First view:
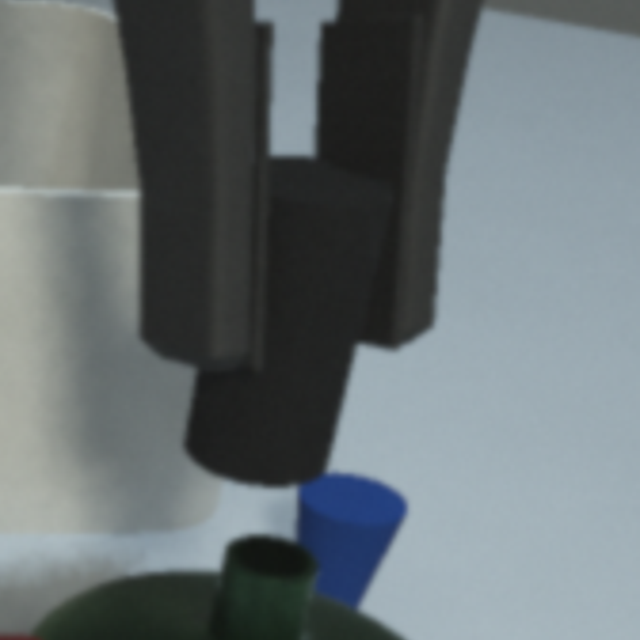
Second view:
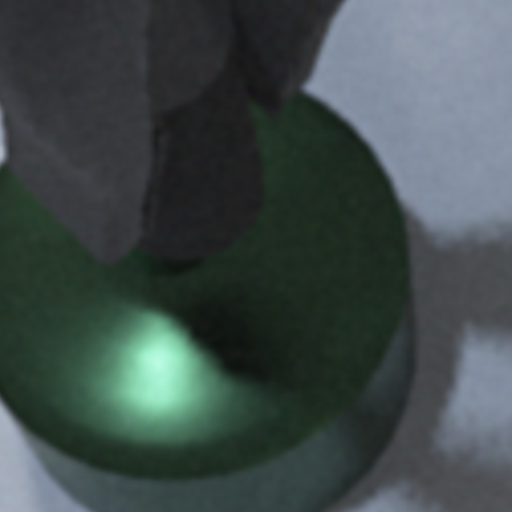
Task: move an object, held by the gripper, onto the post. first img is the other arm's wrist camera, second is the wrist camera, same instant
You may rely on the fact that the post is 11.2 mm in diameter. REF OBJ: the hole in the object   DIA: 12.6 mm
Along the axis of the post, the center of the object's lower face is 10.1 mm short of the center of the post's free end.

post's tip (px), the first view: (272, 556)
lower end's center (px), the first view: (255, 454)
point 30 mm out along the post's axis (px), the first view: (329, 313)
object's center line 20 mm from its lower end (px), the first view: (289, 290)
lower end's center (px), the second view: (186, 189)
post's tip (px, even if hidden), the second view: (155, 193)
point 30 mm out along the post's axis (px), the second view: (109, 62)
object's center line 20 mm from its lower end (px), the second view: (159, 98)
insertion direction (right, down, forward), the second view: [0.19, 0.45, 0.87]
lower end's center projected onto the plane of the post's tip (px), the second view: (198, 228)
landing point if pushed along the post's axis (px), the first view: (239, 529)
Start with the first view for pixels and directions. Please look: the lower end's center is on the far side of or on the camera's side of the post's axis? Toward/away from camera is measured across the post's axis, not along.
far side
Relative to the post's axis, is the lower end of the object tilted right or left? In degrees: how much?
1° right
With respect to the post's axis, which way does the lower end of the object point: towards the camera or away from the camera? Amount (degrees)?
1° away
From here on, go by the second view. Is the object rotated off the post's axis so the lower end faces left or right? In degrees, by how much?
1° left
